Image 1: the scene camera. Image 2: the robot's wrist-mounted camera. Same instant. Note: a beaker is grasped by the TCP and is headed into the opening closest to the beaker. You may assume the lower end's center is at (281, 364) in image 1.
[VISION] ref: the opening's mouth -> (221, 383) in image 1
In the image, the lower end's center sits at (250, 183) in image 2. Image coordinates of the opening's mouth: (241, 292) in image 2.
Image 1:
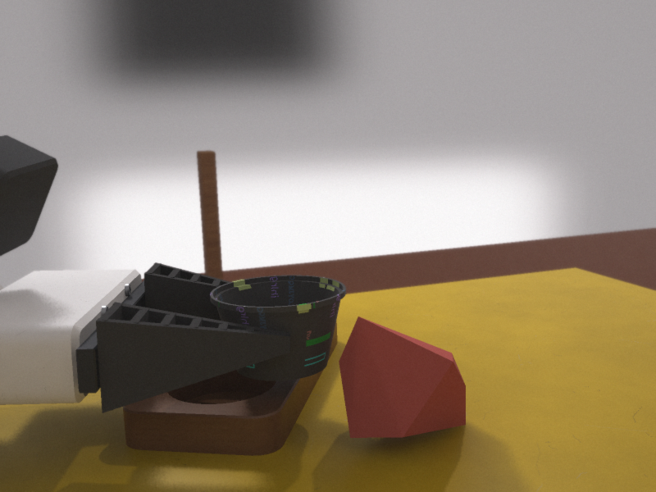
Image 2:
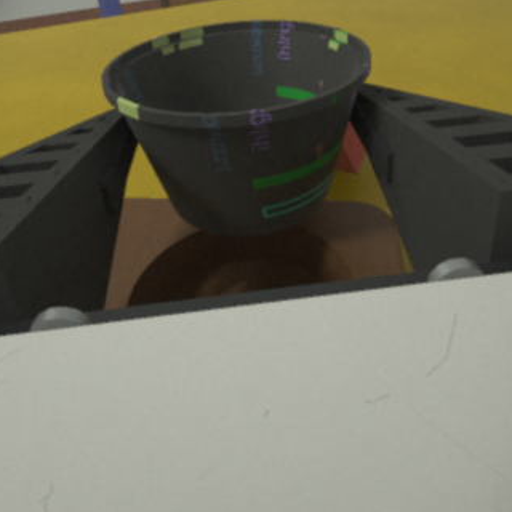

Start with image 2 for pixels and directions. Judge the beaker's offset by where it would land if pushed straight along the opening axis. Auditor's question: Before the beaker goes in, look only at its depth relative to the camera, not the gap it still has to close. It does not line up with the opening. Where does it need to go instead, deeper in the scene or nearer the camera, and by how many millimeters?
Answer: Nearer the camera, 23.8 mm

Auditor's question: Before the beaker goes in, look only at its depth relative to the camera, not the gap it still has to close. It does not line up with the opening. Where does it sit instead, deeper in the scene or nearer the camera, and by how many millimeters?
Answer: Deeper in the scene, 23.8 mm

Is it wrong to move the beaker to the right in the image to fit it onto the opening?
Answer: Yes

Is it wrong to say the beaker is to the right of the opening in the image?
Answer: No
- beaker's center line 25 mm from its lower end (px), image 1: (278, 301)
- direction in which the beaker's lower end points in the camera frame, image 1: [0.03, 0.98, 0.17]
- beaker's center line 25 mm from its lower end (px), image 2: (239, 78)
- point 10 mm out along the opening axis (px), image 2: (236, 251)
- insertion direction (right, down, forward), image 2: [0.07, 0.88, 0.47]
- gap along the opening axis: 7.8 mm
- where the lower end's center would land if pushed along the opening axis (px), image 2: (253, 211)
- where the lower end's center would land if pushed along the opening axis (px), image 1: (282, 383)

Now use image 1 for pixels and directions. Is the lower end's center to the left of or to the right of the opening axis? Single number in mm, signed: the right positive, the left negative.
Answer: +23.5

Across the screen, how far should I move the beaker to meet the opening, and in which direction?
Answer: 23.5 mm to the left
